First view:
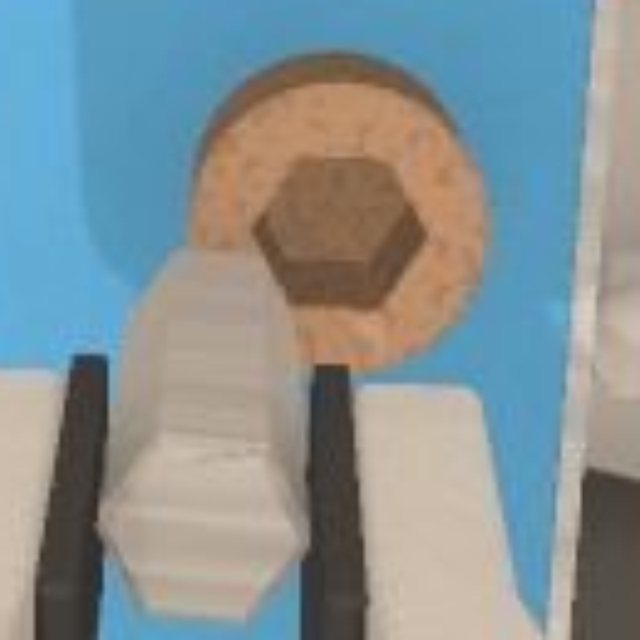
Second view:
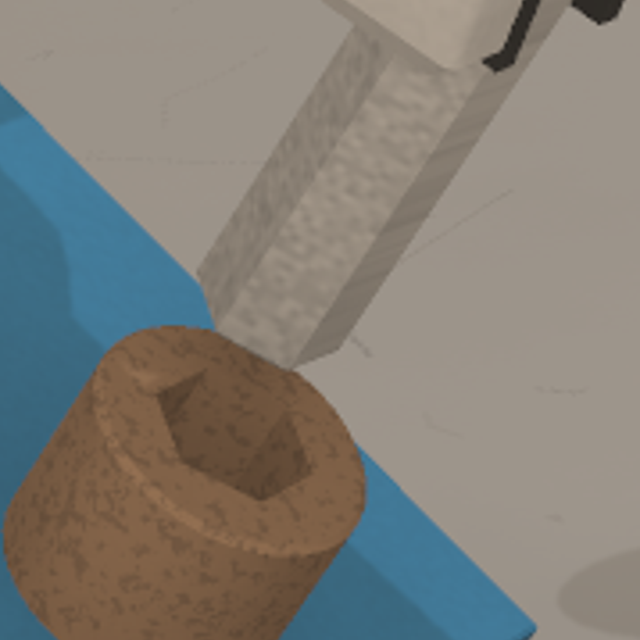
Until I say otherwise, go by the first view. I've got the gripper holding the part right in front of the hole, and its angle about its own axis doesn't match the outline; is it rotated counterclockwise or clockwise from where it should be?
It's rotated 4° clockwise from where it should be.
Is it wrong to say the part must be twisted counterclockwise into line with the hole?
No
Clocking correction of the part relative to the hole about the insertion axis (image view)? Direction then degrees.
CCW 4 deg
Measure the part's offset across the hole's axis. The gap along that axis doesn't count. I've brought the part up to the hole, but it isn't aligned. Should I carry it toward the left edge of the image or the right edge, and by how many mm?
The right edge, 7.1 mm
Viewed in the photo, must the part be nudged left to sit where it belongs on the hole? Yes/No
No
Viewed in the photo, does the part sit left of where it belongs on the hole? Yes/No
Yes
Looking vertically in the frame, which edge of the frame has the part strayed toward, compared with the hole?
The bottom edge
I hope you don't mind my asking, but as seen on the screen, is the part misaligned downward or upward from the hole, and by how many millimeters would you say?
Downward, 4.5 mm
